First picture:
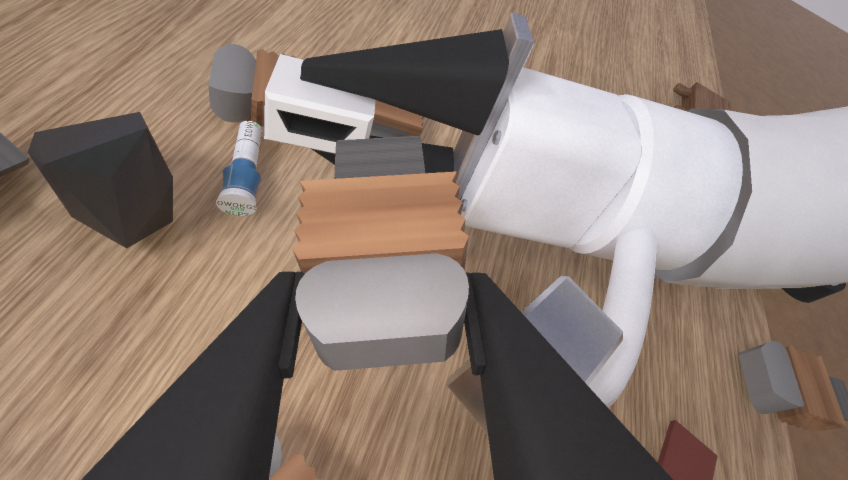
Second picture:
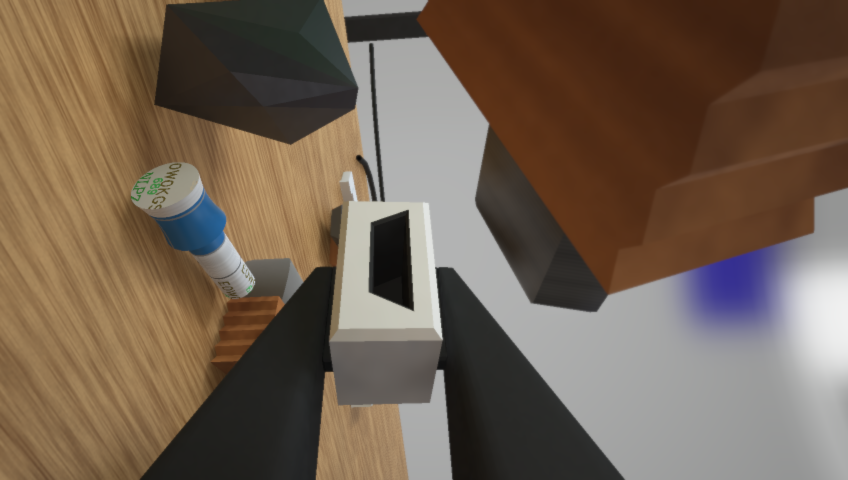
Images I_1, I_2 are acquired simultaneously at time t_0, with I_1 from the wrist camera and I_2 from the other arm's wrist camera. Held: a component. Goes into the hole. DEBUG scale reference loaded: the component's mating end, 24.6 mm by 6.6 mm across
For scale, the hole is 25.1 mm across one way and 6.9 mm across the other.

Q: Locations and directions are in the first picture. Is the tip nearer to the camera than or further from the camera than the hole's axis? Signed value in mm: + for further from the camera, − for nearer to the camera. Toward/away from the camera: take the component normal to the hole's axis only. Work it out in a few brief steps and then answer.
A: The first picture: tip at (379, 146), hole at (316, 128)
The second picture: tip at (522, 245), hole at (390, 254)
Let g be the gap along the axis, d the offset away from the first picture's camera, and s the offset to the right in the first picture
s ≈ 20.6 mm
In the first picture it looks -0.2 mm out along the axis: 0.6 g + 0.8 d - 0.08 s = -0.2
In the second picture it looks 17.5 mm across the axis (right is positive): -1.0 d + 0.04 s = 17.5
Solving: g = 24.6 mm, d = -16.7 mm
So: -16.7

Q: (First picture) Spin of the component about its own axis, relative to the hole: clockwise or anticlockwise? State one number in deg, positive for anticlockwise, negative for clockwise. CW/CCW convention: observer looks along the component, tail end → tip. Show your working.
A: Across its tip, its midline runs from (341, 148) to (417, 144)
Matched to the hole, that would run from (341, 140) to (416, 152)
So it's rolled about 16° anticlockwise
So: 16

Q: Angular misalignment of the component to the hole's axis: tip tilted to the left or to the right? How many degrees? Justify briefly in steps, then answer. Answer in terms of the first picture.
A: Tip at (379, 146)
50 mm back along its center line: (385, 290)
If it were straight, that would be at (368, 283)
The difference has a component of 18.7 px to the right
At about 4.39 px/mm, that's 18.7 / 4.39 = 4.3 mm
Its tail end leans asin(4.3 / 50) = 5° that way, so its tip points to the left
So: 5 degrees left

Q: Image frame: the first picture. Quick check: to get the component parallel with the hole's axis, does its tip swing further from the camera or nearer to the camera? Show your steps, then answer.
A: Tip at (379, 146)
50 mm back along its center line: (385, 290)
If it were straight, that would be at (368, 283)
The difference has a component of 5.3 px further from the camera
At about 2.6 px/mm, that's 5.3 / 2.6 = 2.0 mm
Its tail end leans asin(2.0 / 50) = 2° that way, so its tip points nearer to the camera
So: Further
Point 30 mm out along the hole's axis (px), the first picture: (302, 185)
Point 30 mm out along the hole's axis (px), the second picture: (395, 123)
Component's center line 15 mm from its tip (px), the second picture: (552, 158)
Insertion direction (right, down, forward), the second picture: [-0.08, 0.69, 0.72]
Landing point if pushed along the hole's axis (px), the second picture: (488, 343)
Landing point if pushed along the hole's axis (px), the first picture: (383, 100)
